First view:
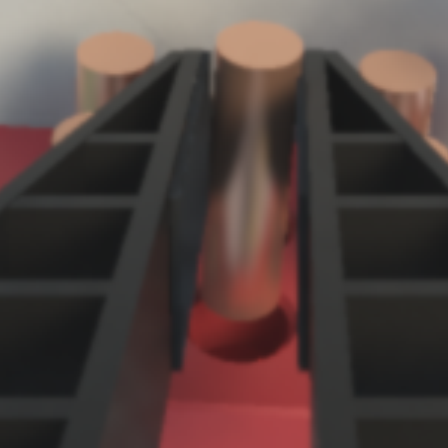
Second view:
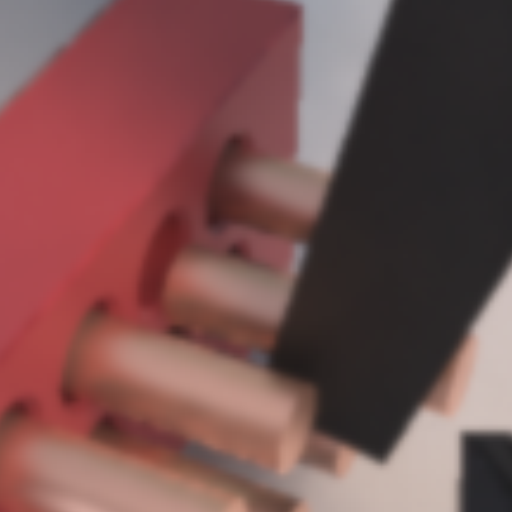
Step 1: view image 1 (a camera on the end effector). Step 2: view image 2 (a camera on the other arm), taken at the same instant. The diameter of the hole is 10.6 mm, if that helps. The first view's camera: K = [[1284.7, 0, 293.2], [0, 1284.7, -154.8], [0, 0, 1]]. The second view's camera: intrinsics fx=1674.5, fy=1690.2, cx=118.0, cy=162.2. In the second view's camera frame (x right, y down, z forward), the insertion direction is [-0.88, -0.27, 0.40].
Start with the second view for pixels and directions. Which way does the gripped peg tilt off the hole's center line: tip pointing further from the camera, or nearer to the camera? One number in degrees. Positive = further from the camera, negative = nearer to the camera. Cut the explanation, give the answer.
0
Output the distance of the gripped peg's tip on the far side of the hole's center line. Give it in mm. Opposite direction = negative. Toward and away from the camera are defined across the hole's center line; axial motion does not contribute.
+1.5
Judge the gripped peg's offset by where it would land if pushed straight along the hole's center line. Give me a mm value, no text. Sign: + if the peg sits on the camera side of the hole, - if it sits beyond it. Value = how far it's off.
-1.5
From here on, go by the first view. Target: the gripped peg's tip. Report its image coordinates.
(240, 291)
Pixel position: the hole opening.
(239, 318)
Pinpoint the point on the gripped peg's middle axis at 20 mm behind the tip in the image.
(252, 134)
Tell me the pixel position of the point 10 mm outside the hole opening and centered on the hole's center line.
(245, 242)
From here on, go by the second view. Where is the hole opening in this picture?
(165, 263)
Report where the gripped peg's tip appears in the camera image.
(181, 282)
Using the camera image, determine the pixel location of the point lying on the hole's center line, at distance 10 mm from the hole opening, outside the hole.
(252, 292)
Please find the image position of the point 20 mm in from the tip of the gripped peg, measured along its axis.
(360, 342)
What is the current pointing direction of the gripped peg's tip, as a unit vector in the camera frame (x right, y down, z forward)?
[-0.88, -0.27, 0.40]
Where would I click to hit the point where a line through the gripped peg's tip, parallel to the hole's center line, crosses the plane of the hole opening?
(166, 277)
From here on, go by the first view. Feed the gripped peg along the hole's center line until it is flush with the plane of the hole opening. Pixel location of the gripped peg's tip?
(239, 304)
